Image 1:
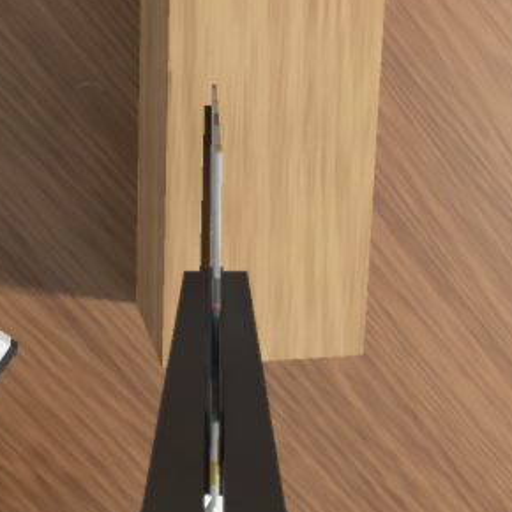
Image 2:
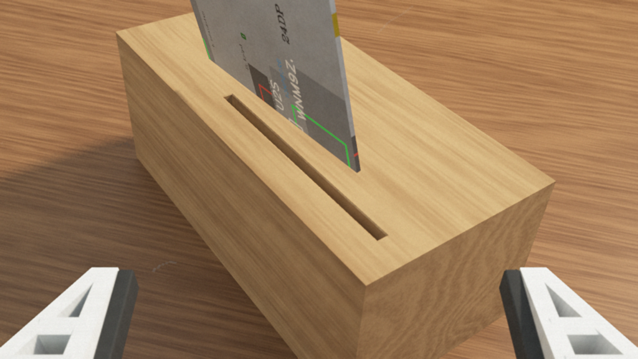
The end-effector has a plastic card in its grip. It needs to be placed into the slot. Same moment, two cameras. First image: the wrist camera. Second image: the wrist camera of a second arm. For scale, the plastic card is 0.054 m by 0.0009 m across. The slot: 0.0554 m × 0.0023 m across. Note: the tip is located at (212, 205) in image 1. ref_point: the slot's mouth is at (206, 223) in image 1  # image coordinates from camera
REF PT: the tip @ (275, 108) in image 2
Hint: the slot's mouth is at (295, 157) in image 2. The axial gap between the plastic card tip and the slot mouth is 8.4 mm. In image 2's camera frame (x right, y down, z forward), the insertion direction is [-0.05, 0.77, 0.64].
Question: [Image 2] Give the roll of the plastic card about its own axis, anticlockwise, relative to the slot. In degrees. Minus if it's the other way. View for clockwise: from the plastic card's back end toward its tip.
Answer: 1
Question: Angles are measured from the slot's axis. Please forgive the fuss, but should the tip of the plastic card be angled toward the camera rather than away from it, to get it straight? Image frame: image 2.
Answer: Yes
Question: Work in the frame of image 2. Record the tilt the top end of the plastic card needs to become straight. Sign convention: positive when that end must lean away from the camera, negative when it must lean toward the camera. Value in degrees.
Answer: 4°
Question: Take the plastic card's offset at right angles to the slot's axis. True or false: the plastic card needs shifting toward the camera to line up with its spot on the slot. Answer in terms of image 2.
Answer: True
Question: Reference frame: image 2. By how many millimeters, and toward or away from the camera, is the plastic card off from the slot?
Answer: 5 mm away from the camera.
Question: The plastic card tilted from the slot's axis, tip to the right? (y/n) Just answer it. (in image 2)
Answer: Yes
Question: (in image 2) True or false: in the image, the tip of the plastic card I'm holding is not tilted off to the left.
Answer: True
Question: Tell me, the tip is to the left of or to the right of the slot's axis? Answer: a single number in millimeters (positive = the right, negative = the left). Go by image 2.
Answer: -4
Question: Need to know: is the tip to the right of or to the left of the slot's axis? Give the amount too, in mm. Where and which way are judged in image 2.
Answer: Left, 4 mm
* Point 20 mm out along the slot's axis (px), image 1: (225, 251)
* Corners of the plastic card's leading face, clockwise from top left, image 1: (212, 90), (216, 90), (213, 316), (209, 316)
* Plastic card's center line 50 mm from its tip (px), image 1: (214, 267)
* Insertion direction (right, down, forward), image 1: [-0.23, -0.21, 0.95]
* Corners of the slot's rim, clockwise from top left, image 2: (223, 96), (231, 93), (386, 234), (376, 239)
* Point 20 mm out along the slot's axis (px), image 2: (297, 72)
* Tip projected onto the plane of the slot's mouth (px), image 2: (275, 141)
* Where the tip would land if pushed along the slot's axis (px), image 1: (205, 195)
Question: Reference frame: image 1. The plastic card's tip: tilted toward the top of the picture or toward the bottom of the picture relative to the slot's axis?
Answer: Down
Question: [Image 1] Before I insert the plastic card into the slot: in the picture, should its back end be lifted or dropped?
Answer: Dropped
